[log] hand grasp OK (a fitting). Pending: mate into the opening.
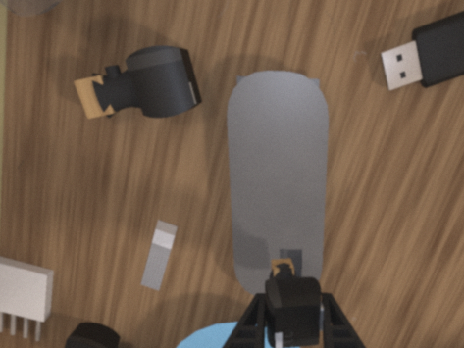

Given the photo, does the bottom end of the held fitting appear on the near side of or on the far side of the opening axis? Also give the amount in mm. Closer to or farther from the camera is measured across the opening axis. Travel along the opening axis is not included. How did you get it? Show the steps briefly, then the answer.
Leading end at (280, 271), opening at (290, 264)
Gap along the axis ≈ 9.0 mm
Pushed straight in, it lands at (281, 263)
Its miss has a component of 1.4 px to the near side
Scale that way ≈ 2.4 px/mm
Offset = 1.4 / 2.4 = 0.6 mm
Answer: 0.6 mm to the near side

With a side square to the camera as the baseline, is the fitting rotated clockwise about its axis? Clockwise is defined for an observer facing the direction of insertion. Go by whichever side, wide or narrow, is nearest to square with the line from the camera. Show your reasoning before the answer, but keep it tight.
Across its leading end, its midline runs from (271, 272) to (289, 271)
Square to the camera, that would run from (271, 274) to (289, 269)
So it's rolled about 14° clockwise
Answer: Yes

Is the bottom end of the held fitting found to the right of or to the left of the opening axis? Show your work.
Leading end at (280, 271), opening at (290, 264)
Gap along the axis ≈ 9.0 mm
Pushed straight in, it lands at (281, 263)
Its miss has a component of 9.5 px left
Scale that way ≈ 2.55 px/mm
Offset = 9.5 / 2.55 = 3.7 mm
Answer: Left

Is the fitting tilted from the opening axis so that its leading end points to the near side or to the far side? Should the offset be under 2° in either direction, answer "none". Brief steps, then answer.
Leading end at (280, 271)
30 mm back along its center line: (293, 315)
If it were straight, that would be at (278, 306)
The difference has a component of 9.5 px to the far side
At about 2.77 px/mm, that's 9.5 / 2.77 = 3.4 mm
Its back end leans asin(3.4 / 30) = 7° that way, so its leading end points to the near side
Answer: Near side

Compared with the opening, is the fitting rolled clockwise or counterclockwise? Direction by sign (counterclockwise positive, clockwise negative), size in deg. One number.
+1

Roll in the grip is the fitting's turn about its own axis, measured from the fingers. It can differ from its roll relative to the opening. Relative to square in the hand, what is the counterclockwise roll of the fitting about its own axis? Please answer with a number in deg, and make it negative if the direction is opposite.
-1

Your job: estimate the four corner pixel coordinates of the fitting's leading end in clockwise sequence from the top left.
(271, 259), (289, 258), (289, 283), (271, 284)

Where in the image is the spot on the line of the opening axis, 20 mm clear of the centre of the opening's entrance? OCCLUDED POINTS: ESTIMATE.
(290, 285)

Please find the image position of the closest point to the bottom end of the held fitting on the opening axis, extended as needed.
(290, 273)

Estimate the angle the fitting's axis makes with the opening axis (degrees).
12
